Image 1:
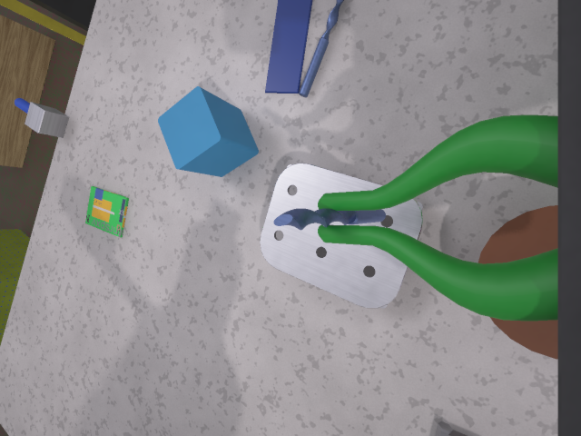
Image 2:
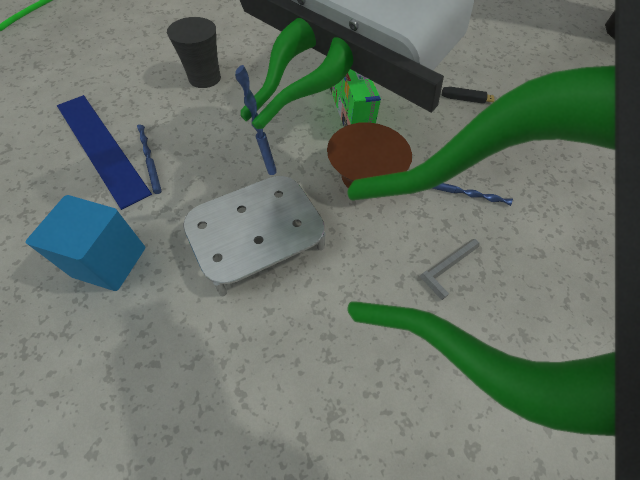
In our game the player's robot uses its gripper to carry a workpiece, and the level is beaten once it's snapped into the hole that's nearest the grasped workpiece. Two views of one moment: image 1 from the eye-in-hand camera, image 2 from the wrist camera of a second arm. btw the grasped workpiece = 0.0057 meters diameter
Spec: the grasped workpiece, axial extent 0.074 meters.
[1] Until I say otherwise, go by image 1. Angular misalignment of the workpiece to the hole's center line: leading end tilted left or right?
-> Right
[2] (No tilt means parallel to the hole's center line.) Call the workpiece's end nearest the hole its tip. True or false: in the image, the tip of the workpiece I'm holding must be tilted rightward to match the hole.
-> False
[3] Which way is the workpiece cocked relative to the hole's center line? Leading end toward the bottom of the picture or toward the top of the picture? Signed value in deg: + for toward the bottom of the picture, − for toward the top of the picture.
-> -0.8
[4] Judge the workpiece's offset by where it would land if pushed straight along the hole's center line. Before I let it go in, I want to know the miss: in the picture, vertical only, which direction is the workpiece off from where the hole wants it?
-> Up
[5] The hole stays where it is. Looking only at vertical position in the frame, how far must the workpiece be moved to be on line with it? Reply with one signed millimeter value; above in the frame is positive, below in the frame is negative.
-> -3 mm
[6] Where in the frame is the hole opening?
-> (386, 221)
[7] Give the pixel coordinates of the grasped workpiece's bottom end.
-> (379, 215)
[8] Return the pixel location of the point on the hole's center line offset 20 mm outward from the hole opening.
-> (380, 222)
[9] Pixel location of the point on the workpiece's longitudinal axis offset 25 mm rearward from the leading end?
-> (358, 216)
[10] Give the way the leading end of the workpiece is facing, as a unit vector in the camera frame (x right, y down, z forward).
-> [0.55, -0.02, 0.84]
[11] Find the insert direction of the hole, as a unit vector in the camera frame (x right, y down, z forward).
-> [0.41, -0.01, 0.91]
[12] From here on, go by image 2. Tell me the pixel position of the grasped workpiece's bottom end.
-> (272, 171)
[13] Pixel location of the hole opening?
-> (278, 194)
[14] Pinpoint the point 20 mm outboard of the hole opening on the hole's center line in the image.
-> (276, 173)
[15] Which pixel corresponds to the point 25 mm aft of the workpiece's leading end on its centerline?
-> (263, 145)
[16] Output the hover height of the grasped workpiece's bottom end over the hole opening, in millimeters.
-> 20 mm
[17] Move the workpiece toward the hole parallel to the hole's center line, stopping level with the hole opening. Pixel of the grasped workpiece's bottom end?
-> (274, 192)
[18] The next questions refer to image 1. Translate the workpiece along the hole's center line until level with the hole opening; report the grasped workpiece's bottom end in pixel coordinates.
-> (385, 215)
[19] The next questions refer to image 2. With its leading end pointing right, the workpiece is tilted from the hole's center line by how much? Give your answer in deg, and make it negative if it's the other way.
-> +6.6
